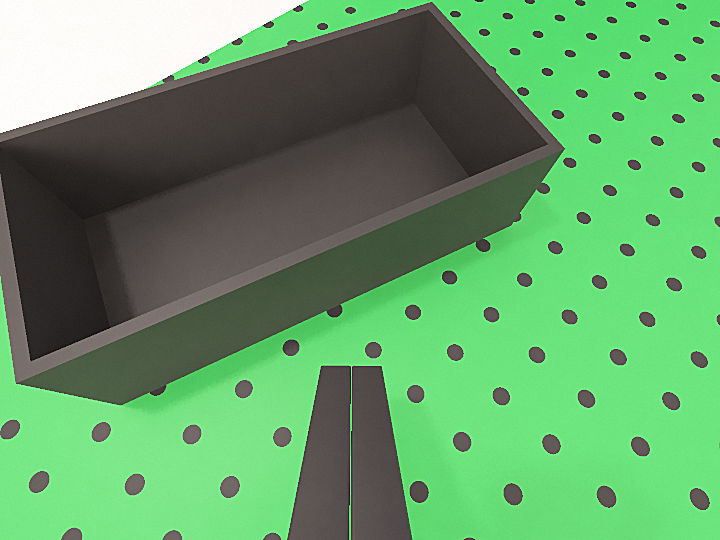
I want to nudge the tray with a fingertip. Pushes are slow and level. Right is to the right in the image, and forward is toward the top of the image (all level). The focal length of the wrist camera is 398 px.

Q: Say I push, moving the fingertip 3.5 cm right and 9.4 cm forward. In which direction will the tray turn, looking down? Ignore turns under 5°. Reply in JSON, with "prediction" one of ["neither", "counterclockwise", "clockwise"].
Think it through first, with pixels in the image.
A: The push goes from (351, 394) to (447, 131).
In the image, it goes mostly up.
The center of mass is at (290, 198). Projected to the push's height, it's at (281, 162).
The push's line passes right of the center of mass.
Pushing up, right of the center of mass, turns it counterclockwise.
Answer: {"prediction": "counterclockwise"}
